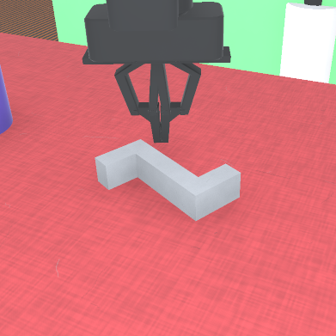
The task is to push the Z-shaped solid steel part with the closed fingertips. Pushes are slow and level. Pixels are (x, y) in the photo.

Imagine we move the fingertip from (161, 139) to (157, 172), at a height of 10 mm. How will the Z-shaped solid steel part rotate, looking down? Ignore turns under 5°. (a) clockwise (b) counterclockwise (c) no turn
b
